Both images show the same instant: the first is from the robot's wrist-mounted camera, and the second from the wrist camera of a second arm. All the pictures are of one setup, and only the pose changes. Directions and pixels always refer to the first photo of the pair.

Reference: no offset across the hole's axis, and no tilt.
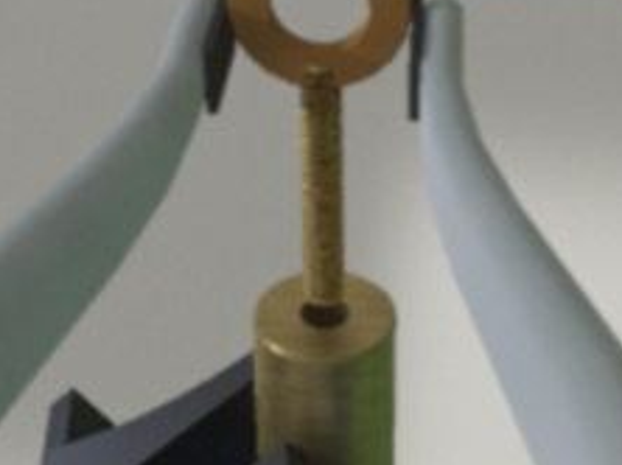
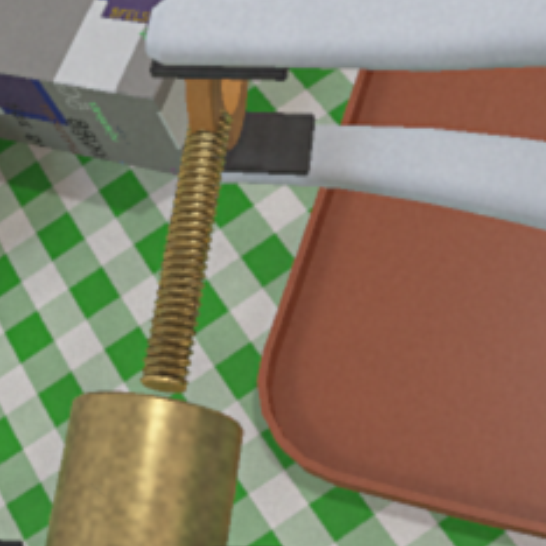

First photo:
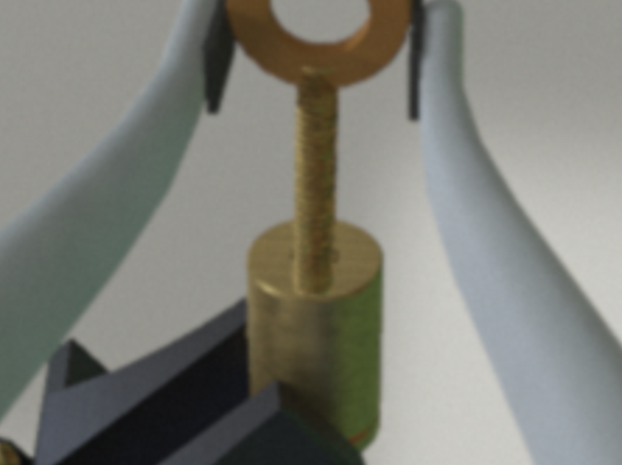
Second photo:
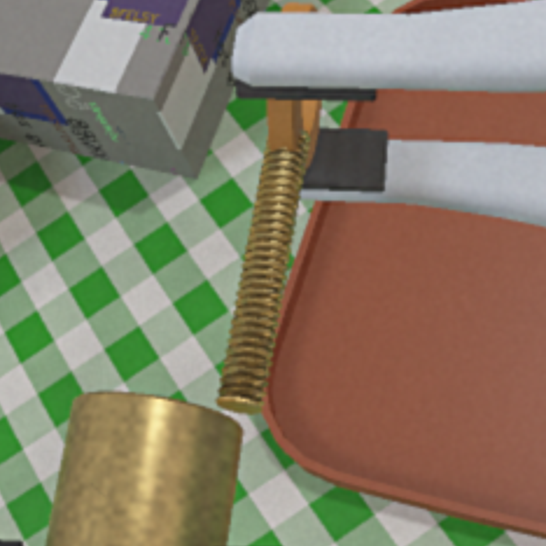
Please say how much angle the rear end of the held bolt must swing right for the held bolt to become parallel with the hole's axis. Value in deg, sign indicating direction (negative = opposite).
-2
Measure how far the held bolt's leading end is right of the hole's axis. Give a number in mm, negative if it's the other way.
-0.3
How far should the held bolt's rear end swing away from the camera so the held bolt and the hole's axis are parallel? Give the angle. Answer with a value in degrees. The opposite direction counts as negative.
2
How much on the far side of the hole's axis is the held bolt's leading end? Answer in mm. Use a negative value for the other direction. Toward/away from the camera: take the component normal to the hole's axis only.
-7.9
